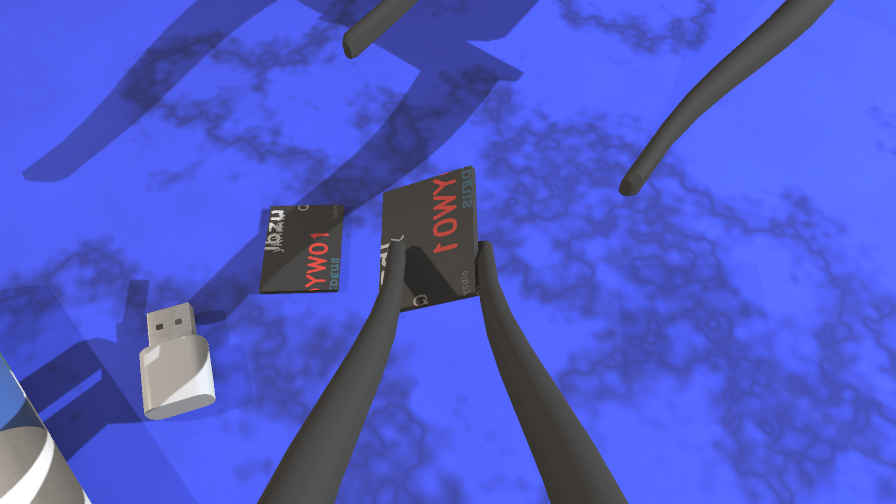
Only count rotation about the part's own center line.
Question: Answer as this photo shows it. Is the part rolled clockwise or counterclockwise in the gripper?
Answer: Counterclockwise
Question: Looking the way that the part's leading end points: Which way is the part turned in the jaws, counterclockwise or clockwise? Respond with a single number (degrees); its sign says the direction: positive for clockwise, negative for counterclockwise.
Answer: -28
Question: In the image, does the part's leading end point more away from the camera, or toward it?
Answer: Away
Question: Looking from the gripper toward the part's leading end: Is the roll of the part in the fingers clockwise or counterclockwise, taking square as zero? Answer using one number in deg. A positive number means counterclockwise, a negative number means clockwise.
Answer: 28
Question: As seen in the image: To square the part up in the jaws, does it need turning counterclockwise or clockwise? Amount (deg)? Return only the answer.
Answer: Clockwise, 28°
